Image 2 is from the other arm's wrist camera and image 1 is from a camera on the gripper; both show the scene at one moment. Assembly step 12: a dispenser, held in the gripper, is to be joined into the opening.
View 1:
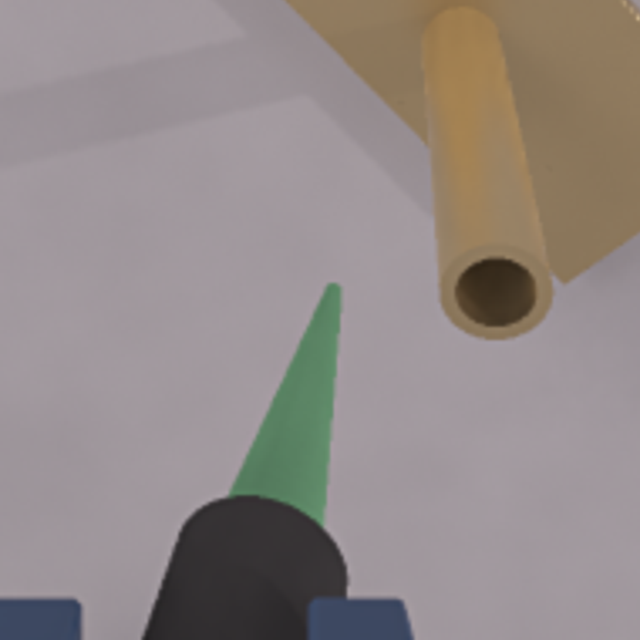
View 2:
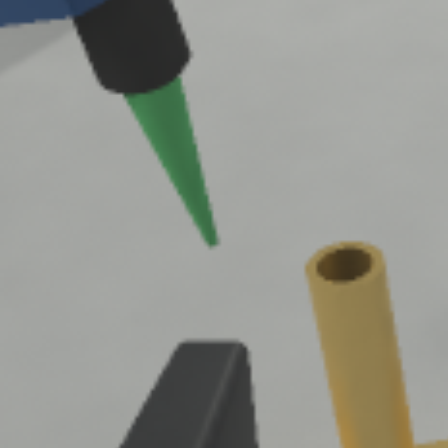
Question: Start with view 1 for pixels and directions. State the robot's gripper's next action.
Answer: Swing the dispenser's rear end 7° right, pivoting on its tip. Shift the dispenser 21.4 mm right and 13.1 mm away from the camera. Then slide it straight in.
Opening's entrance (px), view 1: [496, 292]
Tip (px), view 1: [334, 290]
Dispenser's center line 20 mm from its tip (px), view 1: [303, 405]
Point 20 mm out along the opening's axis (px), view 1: [510, 396]
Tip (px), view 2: [212, 243]
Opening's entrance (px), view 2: [344, 264]
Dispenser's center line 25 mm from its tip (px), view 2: [172, 138]
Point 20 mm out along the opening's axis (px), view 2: [329, 180]
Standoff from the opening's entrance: 16.0 mm
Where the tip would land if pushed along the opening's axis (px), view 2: [229, 310]
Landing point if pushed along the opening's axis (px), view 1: [338, 215]
